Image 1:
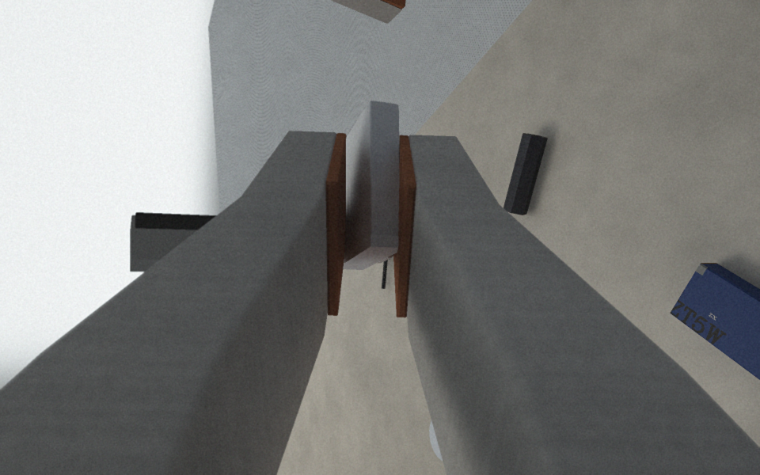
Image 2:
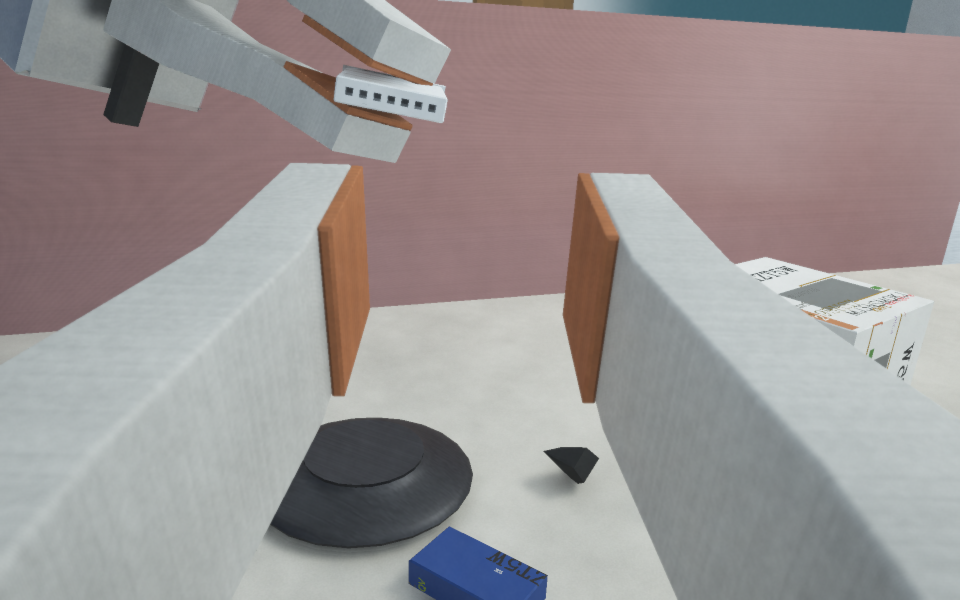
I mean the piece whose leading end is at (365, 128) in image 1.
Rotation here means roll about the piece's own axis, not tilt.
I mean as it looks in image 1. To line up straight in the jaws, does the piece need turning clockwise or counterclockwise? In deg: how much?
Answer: 16° counterclockwise
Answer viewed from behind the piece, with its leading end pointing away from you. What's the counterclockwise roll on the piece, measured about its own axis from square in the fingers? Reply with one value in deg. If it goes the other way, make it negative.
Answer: -16
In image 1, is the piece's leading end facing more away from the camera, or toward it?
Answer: away
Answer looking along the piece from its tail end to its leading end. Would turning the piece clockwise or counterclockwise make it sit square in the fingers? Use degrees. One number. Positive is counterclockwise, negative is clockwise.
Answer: 16
